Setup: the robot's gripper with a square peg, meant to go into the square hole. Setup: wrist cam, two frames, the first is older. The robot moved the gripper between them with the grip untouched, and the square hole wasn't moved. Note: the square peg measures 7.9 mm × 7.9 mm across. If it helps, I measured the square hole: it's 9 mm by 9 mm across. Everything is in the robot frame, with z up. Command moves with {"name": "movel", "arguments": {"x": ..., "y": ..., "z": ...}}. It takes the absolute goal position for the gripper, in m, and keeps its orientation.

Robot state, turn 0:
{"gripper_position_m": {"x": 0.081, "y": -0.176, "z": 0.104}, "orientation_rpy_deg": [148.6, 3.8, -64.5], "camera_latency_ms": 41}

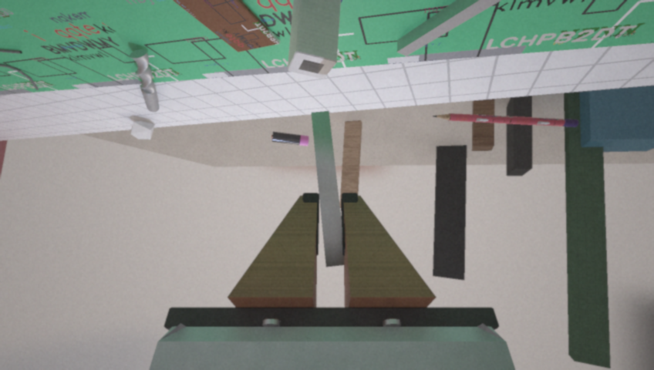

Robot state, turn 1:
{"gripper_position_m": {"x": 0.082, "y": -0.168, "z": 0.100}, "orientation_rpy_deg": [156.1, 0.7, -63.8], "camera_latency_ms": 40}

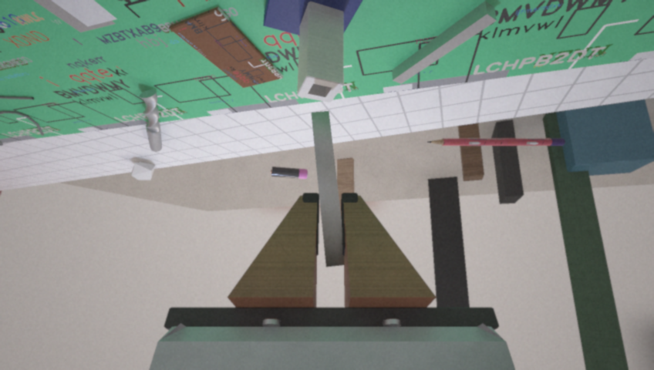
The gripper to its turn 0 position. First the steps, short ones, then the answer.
Now at {"x": 0.082, "y": -0.168, "z": 0.100}
Move by {"x": -0.001, "y": -0.008, "z": 0.004}
x: 0.082 - 0.001 = 0.081
y: -0.168 - 0.008 = -0.176
z: 0.100 + 0.004 = 0.104
Final answer: {"name": "movel", "arguments": {"x": 0.081, "y": -0.176, "z": 0.104}}
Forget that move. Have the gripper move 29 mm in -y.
{"name": "movel", "arguments": {"x": 0.082, "y": -0.197, "z": 0.100}}
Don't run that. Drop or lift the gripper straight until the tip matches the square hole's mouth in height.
{"name": "movel", "arguments": {"x": 0.082, "y": -0.168, "z": 0.087}}
